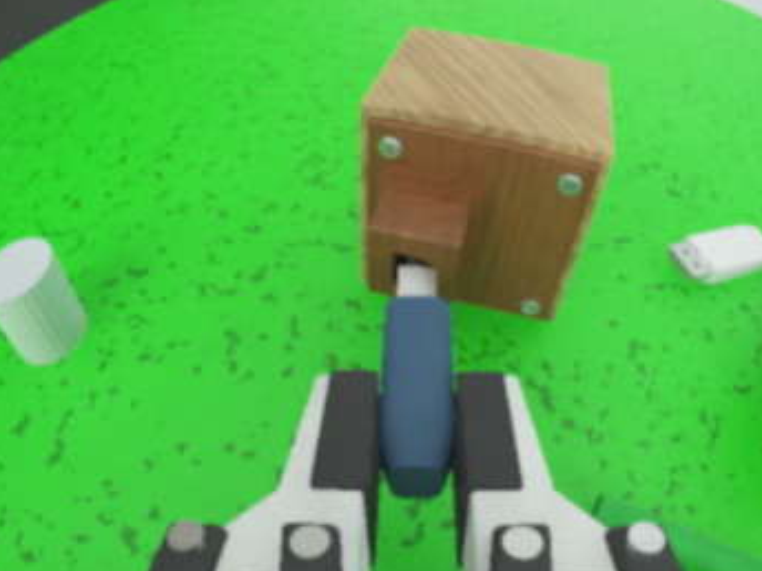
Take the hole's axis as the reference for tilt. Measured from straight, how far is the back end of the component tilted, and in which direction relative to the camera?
9°, toward the camera
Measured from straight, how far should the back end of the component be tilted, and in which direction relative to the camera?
9°, away from the camera
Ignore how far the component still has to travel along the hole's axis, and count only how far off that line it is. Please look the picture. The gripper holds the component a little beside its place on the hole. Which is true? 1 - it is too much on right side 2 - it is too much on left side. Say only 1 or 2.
1
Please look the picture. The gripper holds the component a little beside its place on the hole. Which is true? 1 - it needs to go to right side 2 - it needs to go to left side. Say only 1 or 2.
2
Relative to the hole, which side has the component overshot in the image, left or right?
Right
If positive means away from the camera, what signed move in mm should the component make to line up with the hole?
+2.8 mm
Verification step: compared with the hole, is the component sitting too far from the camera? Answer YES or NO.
NO
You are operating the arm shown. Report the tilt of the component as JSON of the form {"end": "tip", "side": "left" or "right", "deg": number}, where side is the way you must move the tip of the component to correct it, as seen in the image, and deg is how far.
{"end": "tip", "side": "right", "deg": 11}
